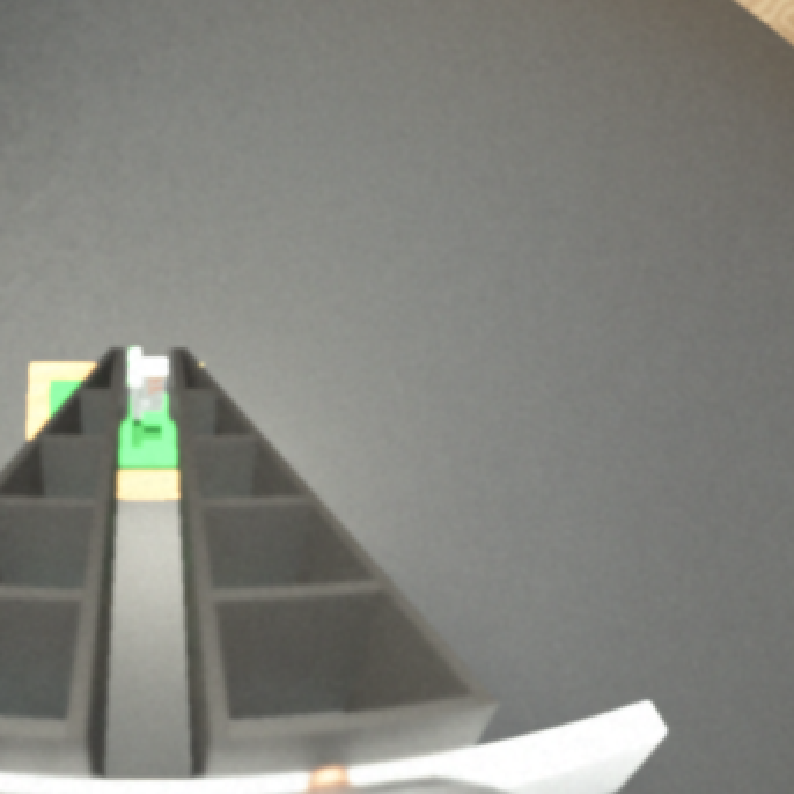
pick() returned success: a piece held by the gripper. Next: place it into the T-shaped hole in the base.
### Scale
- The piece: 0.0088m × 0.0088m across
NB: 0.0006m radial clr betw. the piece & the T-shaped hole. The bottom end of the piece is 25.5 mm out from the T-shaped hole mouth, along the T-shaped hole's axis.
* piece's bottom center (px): (148, 405)
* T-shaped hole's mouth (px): (146, 432)
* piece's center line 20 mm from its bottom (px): (148, 391)
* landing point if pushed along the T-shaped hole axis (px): (149, 420)
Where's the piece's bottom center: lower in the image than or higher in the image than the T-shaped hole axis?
higher
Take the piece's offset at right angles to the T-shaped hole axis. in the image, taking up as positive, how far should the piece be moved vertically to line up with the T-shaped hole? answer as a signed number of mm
-4.0 mm
